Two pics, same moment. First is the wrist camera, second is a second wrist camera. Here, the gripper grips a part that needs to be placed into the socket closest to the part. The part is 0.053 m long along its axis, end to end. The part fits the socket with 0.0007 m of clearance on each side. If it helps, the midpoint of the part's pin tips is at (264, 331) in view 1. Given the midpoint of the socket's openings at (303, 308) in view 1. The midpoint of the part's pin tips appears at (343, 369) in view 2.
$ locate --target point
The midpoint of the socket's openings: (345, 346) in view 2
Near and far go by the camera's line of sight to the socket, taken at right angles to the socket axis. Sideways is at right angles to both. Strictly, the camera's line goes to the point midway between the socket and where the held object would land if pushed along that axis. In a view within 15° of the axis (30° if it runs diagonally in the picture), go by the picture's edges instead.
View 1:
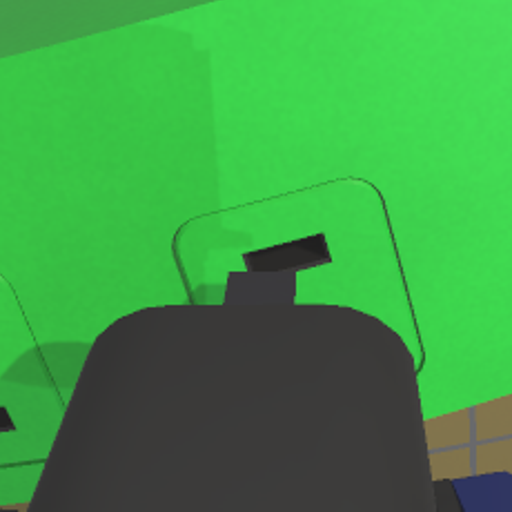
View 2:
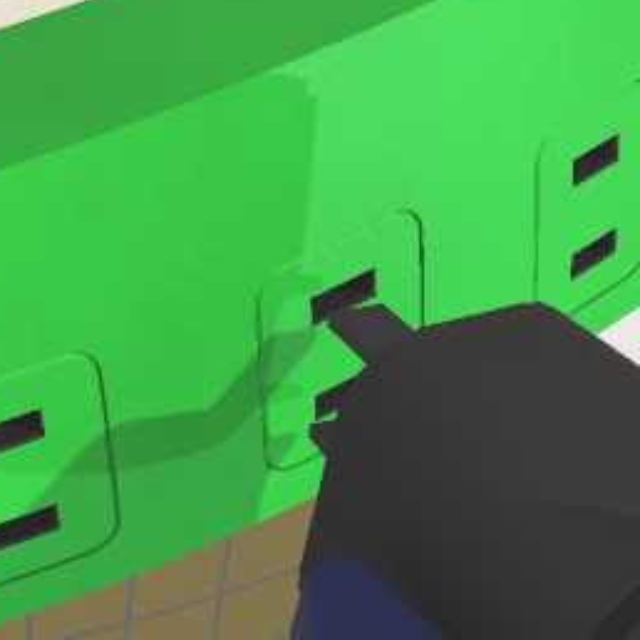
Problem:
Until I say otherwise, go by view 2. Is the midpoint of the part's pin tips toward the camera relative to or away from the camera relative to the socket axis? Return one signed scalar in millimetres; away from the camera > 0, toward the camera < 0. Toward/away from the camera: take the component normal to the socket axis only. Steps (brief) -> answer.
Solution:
View 2: leading end at (343, 369), socket at (345, 346)
View 1: leading end at (264, 331), socket at (303, 308)
Let g be the gap along the axis, d the offset away from view 2's camera, and s the offset downward in view 2
s ≈ 1.9 mm
In view 2 it looks 1.4 mm out along the axis: 0.72 g + 0.7 d - 0.01 s = 1.4
In view 1 it looks -4.0 mm across the axis (right is positive): 0.69 d - 0.72 s = -4.0
Solving: g = 5.7 mm, d = -3.8 mm
Final answer: -3.8
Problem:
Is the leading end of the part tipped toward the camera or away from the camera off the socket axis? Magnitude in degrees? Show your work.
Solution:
Leading end at (343, 369)
30 mm back along its center line: (499, 530)
If it were straight, that would be at (520, 526)
The difference has a component of 13.0 px toward the camera
At about 5.75 px/mm, that's 13.0 / 5.75 = 2.3 mm
Its rear end leans asin(2.3 / 30) = 4° that way, so its leading end points away from the camera
Final answer: Away, 4 degrees
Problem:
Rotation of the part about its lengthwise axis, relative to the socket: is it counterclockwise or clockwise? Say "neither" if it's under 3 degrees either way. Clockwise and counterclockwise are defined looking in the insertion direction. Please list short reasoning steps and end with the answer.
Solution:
Across its leading end, its midline runs from (332, 429) to (354, 306)
Matched to the socket, that would run from (345, 424) to (340, 310)
So it's rolled about 13° clockwise
Final answer: Clockwise
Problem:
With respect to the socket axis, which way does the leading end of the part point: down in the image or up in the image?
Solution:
Up
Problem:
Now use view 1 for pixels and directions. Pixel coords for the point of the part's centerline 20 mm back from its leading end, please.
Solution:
(252, 459)
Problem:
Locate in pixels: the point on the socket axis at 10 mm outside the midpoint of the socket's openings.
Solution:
(310, 362)
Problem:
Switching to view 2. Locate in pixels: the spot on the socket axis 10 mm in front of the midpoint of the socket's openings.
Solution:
(396, 389)
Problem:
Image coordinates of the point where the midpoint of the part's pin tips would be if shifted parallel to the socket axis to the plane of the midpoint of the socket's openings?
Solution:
(316, 345)
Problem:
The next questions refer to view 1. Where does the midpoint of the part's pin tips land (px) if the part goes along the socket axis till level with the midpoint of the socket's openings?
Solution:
(262, 302)
